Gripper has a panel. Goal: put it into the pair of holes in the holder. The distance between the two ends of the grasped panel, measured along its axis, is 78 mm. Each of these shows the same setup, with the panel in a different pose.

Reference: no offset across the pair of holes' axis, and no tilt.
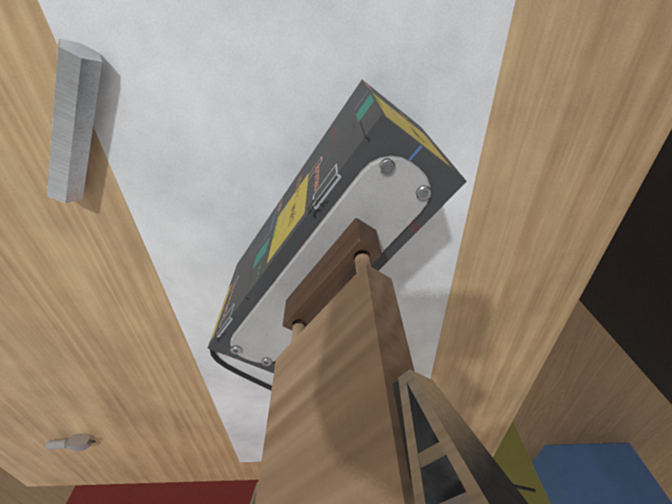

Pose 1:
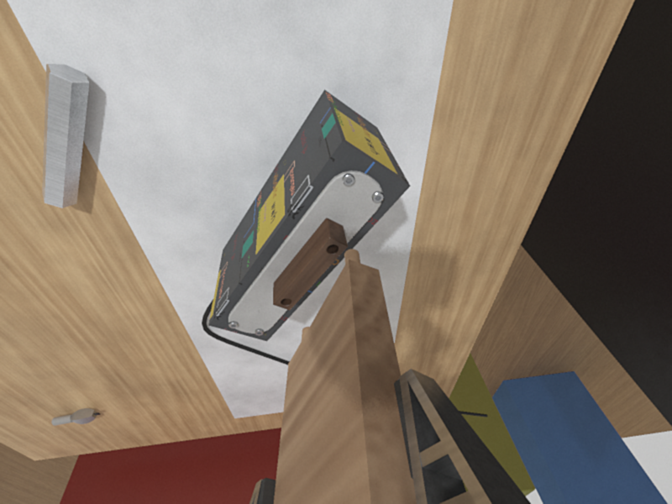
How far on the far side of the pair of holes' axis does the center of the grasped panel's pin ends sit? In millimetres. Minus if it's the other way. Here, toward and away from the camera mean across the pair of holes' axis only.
-21
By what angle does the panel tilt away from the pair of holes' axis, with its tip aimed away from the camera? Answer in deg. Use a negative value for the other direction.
7
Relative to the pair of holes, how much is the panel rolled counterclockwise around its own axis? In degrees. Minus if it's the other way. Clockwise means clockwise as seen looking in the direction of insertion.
12
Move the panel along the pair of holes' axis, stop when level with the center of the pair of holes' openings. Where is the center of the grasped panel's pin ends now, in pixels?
[320, 242]
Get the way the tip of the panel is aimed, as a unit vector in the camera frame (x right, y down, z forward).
[-0.02, -0.58, 0.82]

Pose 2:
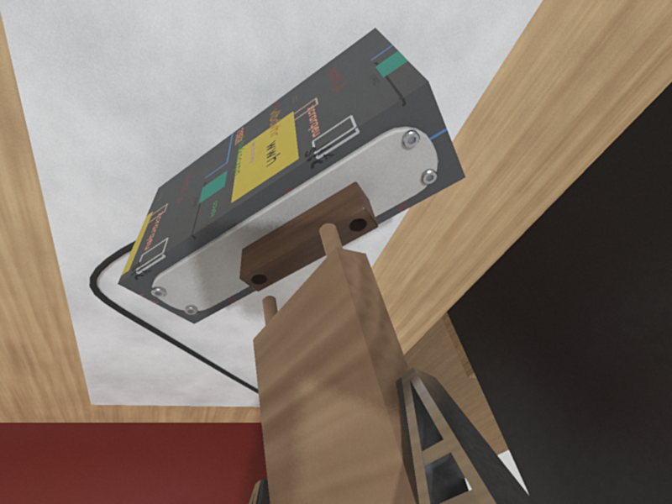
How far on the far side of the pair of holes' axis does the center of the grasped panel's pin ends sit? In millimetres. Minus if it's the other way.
1
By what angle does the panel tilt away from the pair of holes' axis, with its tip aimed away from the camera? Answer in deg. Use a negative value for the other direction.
-9
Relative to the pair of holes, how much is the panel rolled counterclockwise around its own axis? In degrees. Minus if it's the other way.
26
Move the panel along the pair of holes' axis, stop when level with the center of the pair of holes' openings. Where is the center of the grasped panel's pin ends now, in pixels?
[294, 257]
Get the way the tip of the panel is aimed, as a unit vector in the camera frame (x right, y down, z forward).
[-0.24, -0.78, 0.57]

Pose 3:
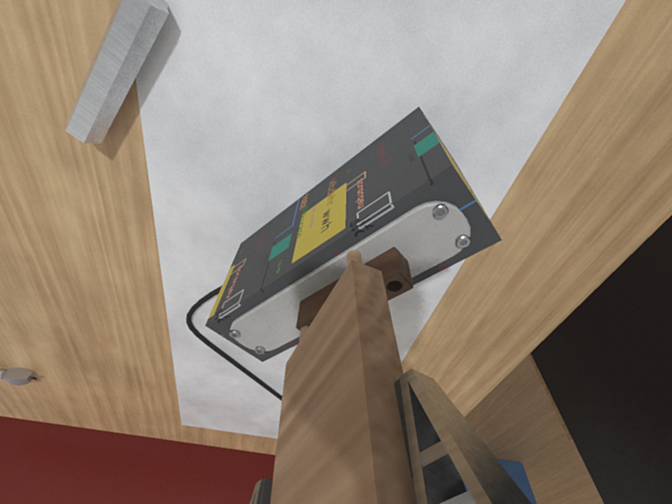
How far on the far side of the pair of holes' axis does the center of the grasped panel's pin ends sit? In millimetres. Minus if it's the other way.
-10
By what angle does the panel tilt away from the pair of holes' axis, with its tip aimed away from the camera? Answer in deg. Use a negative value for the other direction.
3
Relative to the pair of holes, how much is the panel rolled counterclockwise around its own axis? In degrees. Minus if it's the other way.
24
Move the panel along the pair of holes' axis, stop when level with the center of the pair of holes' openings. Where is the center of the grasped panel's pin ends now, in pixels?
[328, 291]
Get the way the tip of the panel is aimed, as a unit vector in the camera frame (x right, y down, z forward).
[-0.02, -0.58, 0.82]

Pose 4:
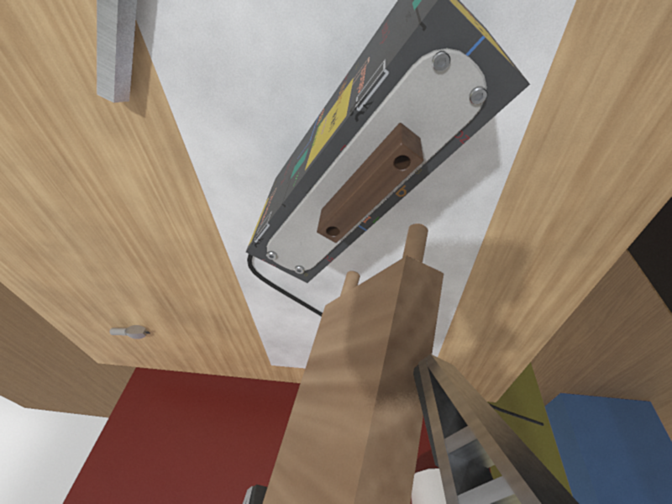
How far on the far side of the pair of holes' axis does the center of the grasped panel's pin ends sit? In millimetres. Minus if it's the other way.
-1
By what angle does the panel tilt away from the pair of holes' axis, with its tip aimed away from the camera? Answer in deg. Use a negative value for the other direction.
-15
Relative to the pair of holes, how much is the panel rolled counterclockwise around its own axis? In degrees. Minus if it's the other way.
10
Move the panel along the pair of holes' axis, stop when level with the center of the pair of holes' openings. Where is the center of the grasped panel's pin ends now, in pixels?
[381, 199]
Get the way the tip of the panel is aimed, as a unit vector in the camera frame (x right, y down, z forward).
[0.28, -0.85, 0.45]
